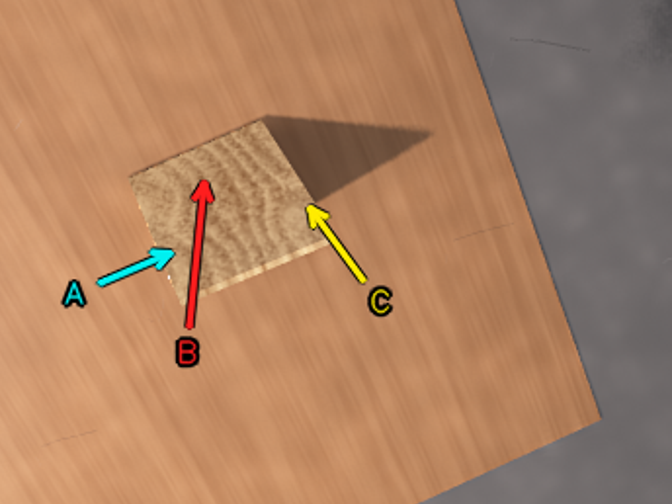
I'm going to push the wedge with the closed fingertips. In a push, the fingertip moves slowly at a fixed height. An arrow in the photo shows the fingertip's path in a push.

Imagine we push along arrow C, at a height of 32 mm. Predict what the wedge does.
It slides, and turns counterclockwise by about 40° (seen from above).
